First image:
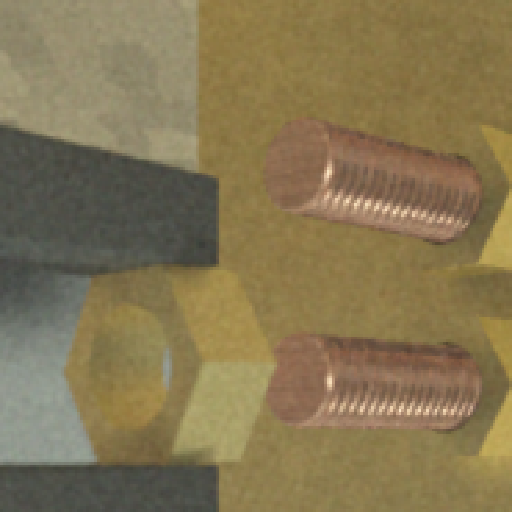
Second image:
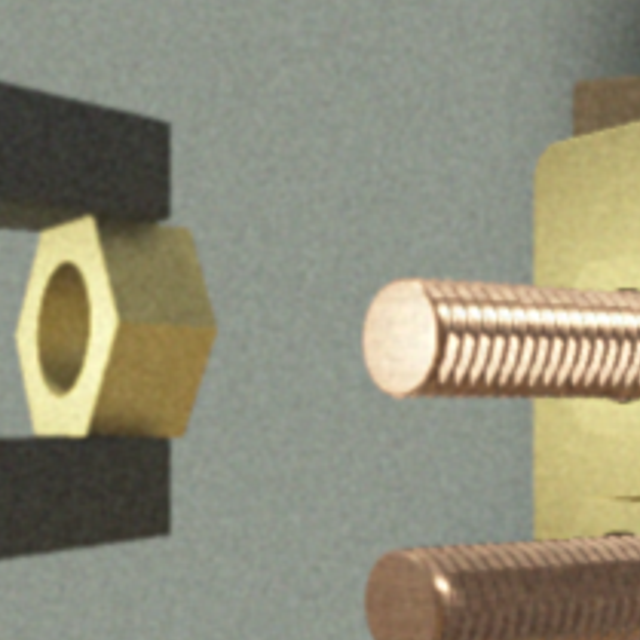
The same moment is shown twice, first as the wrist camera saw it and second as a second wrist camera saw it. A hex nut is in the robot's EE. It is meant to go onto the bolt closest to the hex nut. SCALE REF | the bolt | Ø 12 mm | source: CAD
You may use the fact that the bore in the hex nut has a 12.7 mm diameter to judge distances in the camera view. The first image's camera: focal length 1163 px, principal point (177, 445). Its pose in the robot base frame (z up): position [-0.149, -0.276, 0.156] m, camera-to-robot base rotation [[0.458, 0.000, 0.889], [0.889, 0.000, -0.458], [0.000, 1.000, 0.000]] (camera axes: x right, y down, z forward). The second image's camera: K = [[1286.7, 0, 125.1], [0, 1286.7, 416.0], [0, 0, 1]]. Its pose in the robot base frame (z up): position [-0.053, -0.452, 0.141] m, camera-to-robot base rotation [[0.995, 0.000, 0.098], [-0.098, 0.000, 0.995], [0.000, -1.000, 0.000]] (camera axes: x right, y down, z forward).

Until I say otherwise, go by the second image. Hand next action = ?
Tilt the hex nut's rear end 2 deg down in the image, pivoting on its leading end. Shift the hex nut 0.6 mm up in the image and 7.5 mm towards the camera. Then push it straight on.
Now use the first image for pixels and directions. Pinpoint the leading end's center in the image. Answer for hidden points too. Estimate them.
(202, 368)
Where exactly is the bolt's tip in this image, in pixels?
(295, 379)
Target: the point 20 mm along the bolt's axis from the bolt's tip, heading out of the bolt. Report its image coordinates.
(173, 373)
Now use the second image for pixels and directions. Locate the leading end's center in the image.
(160, 336)
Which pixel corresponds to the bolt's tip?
(398, 337)
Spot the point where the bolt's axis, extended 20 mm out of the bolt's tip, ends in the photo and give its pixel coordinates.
(223, 331)
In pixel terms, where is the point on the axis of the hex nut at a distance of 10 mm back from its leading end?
(64, 329)
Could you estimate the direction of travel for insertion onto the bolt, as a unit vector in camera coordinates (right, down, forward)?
[0.89, 0.00, 0.45]
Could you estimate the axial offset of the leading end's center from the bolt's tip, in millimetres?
22.5 mm
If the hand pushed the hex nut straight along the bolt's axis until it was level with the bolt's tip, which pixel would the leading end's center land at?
(351, 342)
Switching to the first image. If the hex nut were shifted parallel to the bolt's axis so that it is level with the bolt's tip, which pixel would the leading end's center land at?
(341, 376)
